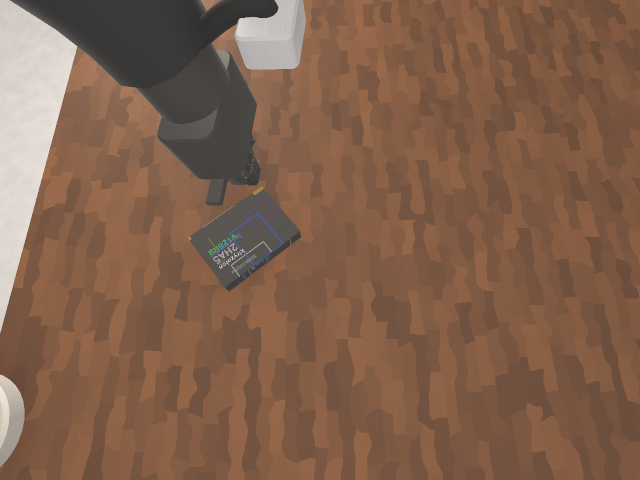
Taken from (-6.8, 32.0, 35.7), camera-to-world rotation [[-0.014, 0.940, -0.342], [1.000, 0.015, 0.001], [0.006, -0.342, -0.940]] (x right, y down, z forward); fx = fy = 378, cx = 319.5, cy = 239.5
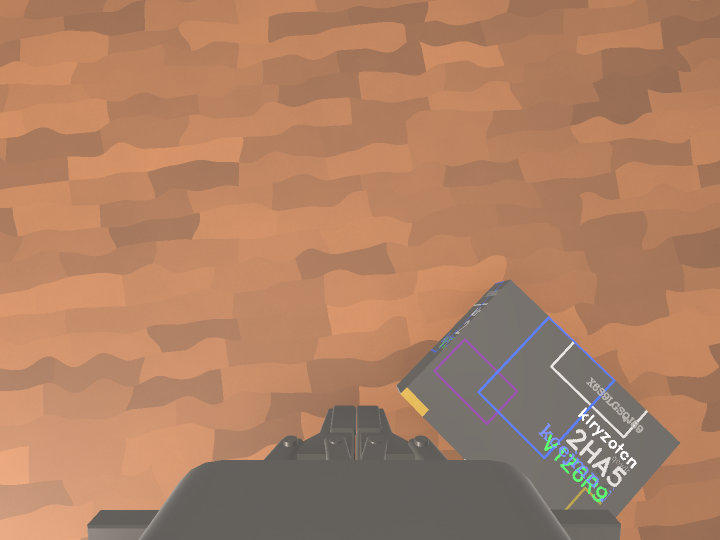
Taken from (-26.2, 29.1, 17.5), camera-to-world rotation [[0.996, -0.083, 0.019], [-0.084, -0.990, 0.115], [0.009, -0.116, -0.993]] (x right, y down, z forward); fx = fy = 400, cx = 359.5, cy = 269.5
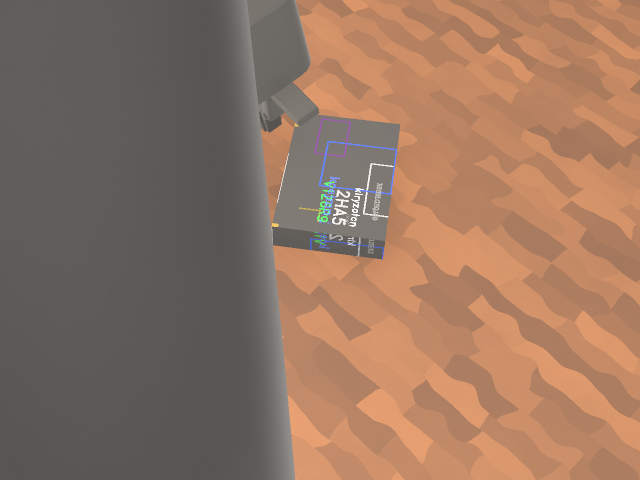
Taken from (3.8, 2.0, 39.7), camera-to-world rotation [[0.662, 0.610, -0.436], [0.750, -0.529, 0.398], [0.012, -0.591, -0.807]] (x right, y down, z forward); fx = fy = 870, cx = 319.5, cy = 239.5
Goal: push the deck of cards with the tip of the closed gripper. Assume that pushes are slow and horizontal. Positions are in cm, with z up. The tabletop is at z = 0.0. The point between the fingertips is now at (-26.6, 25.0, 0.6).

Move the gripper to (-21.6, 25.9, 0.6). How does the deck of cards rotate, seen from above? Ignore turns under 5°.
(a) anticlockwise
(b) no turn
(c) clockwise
c

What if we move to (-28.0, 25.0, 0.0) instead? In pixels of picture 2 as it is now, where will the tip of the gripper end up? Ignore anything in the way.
(322, 420)
